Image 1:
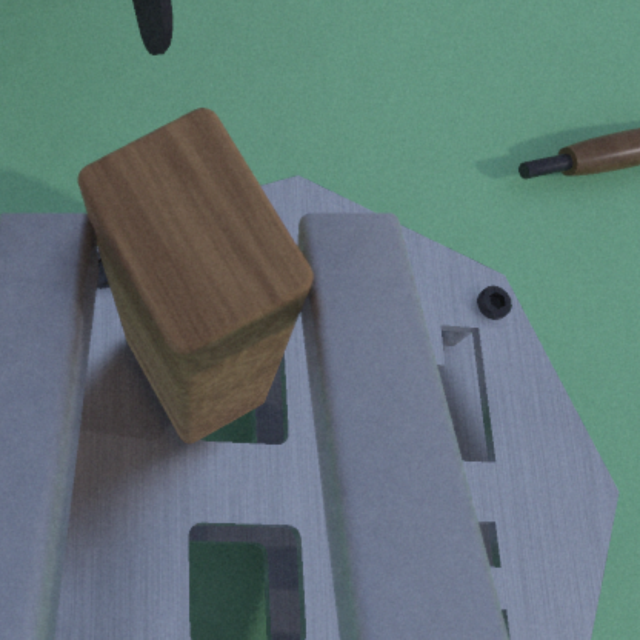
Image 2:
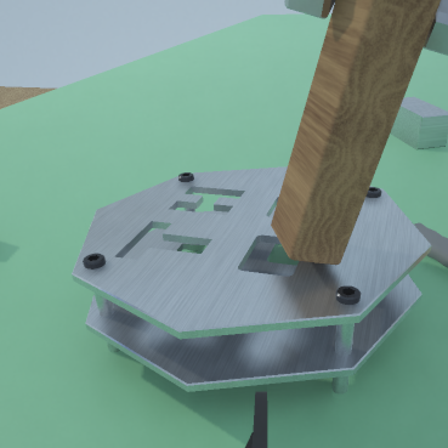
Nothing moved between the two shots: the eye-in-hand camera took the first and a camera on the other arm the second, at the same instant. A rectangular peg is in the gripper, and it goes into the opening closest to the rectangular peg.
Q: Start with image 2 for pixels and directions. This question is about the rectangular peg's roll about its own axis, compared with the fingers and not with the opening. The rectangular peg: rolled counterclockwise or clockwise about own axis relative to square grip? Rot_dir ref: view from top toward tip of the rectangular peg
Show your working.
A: Across its tip, its midline runs from (280, 241) to (326, 247)
Square in the fingers, that would run from (279, 236) to (328, 253)
So it's rolled about 29° counterclockwise
=> Counterclockwise
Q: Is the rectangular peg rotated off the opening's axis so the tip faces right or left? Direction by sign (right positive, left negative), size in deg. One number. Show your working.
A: Tip at (303, 244)
50 mm back along its center line: (359, 75)
If it were straight, that would be at (308, 71)
The difference has a component of 52.7 px right
At about 3.92 px/mm, that's 52.7 / 3.92 = 13.4 mm
Its top leans asin(13.4 / 50) = 16° that way, so its tip points left
=> -16
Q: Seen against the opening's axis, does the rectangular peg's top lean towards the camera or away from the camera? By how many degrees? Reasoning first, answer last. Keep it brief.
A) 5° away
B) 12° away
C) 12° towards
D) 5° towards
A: If it were straight, the rectangular peg would be seen about 62° from end-on
It's seen about 67° from end-on
Its top leans 67 - 62 = 5° away from the camera, so its tip points towards the camera
=> A
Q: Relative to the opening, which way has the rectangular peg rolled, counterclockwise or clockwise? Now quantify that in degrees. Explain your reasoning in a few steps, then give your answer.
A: Across its tip, its midline runs from (280, 241) to (326, 247)
Matched to the opening, that would run from (279, 236) to (328, 253)
So it's rolled about 29° counterclockwise
=> Counterclockwise, 29°
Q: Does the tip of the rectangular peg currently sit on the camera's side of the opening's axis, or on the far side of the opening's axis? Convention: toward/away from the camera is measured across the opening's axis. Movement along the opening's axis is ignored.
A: Camera's side
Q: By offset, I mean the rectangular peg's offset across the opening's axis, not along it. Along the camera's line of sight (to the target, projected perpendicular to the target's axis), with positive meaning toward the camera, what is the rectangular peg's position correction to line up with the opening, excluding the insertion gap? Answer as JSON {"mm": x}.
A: {"mm": -2.3}
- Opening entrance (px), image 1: (240, 378)
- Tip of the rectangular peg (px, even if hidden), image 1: (195, 366)
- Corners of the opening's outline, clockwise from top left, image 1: (192, 313), (282, 319), (289, 445), (194, 440)
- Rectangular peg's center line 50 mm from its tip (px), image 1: (194, 295)
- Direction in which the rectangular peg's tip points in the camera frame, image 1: [0.00, 0.28, 0.96]
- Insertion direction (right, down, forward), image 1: [-0.25, 0.39, 0.89]
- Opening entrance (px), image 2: (273, 254)
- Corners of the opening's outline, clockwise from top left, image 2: (257, 234), (308, 239), (292, 277), (235, 269)
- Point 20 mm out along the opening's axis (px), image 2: (273, 195)
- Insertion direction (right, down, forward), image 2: [0.03, 0.83, 0.56]
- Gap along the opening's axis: 4.8 mm
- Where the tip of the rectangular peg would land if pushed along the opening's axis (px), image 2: (303, 258)
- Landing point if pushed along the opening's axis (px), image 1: (188, 374)
